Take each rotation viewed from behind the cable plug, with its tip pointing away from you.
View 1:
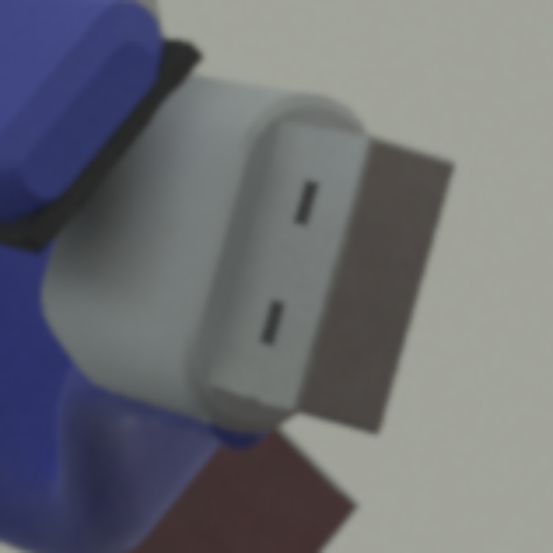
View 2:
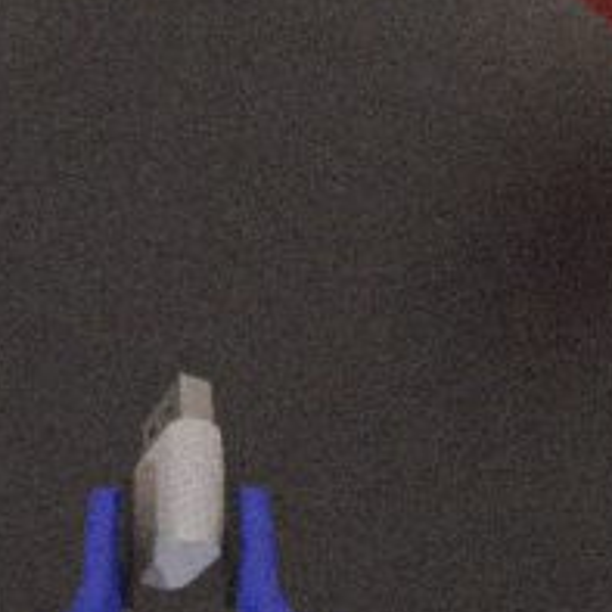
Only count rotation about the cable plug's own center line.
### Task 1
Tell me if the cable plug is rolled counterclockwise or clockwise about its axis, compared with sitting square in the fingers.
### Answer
clockwise
